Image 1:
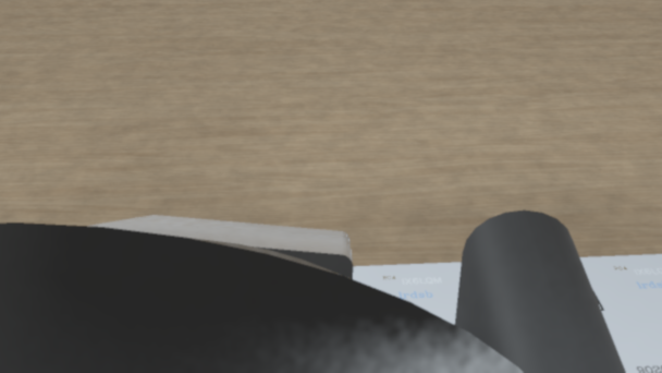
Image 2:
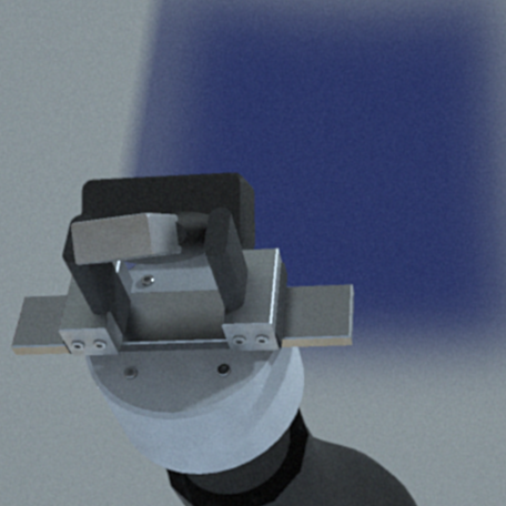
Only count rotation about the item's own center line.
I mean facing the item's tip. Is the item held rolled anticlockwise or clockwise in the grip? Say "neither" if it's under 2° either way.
Anticlockwise

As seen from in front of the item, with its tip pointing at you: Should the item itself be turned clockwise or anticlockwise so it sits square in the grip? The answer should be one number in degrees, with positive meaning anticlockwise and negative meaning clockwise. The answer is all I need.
-5

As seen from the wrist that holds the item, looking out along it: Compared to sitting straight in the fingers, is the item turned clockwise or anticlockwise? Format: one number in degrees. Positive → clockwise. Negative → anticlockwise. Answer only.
5
